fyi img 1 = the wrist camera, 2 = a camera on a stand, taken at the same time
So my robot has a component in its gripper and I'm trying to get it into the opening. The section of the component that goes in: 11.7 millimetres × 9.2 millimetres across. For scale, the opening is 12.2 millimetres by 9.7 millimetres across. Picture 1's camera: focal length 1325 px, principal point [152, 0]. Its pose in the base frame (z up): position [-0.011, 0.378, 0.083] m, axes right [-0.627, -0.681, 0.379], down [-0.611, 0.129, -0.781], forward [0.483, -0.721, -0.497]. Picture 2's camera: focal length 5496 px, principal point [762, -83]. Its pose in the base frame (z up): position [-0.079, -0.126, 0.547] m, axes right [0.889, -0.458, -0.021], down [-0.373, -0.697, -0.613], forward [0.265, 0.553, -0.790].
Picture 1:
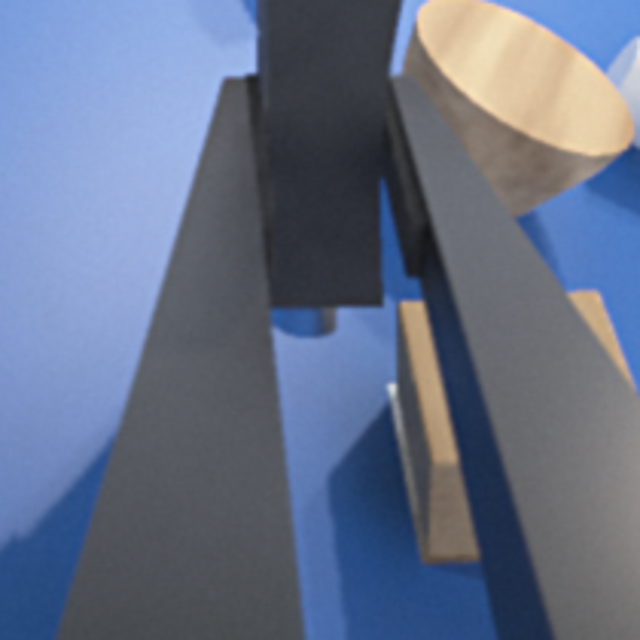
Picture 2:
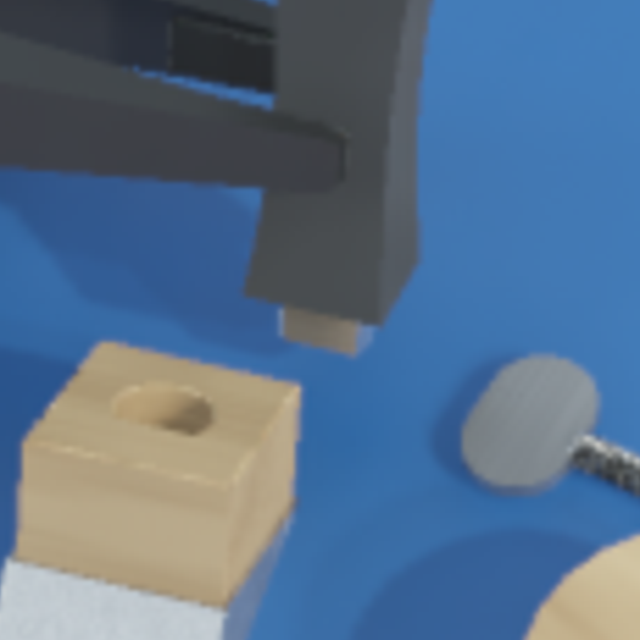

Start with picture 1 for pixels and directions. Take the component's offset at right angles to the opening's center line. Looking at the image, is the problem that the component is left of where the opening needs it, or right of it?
It's left of it.
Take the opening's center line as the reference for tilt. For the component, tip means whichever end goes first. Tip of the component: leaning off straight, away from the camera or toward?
Toward
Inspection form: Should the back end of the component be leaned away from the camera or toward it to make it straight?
The back end should be leaned 2° toward the camera.
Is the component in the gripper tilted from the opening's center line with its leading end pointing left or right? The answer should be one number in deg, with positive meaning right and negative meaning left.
-4
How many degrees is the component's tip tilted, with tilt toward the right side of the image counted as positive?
-4°
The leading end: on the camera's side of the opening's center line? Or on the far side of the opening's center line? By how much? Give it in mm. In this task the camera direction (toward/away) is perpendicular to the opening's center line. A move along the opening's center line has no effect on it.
far side, 7.9 mm
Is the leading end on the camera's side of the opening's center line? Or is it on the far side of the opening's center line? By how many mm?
far side, 7.9 mm
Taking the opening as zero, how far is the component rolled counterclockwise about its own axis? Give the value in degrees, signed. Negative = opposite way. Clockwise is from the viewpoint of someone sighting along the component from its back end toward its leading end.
1
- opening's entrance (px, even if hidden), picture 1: [519, 371]
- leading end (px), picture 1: [305, 308]
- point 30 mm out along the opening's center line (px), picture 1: [535, 184]
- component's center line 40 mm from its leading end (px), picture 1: [319, 54]
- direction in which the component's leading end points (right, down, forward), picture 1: [0.02, 0.86, 0.51]
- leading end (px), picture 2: [327, 334]
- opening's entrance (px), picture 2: [164, 410]
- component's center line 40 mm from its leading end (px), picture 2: [350, 66]
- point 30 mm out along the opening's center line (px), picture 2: [178, 197]
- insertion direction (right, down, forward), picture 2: [-0.11, 0.90, 0.43]
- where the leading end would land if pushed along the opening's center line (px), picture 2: [326, 337]
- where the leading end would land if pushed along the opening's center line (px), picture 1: [305, 310]
